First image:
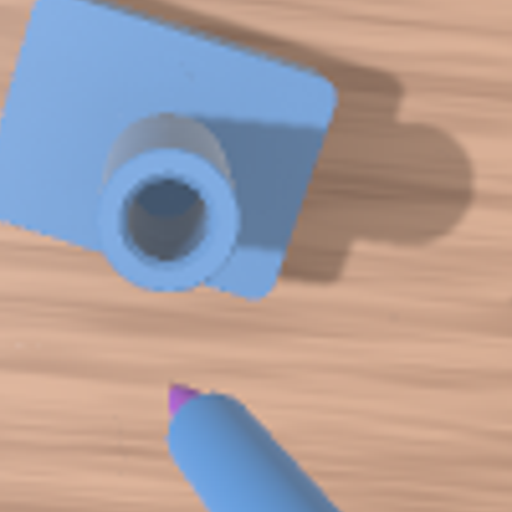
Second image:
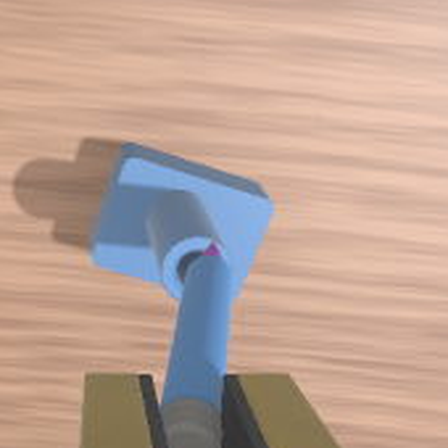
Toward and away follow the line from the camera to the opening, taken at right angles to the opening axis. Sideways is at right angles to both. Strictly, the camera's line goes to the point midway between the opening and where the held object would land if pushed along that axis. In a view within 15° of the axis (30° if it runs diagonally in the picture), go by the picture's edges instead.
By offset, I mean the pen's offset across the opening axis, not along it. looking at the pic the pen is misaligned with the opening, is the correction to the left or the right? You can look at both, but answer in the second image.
to the left

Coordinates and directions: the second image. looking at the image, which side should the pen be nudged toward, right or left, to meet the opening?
left

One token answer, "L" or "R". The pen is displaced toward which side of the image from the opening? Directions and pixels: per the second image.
R

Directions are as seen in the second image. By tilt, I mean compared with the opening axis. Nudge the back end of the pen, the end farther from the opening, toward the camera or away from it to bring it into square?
Away from it

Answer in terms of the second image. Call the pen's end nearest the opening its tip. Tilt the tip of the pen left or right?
Left

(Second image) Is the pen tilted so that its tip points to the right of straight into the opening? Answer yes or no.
yes

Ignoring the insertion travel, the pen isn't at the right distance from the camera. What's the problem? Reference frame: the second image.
It's too close to the camera.
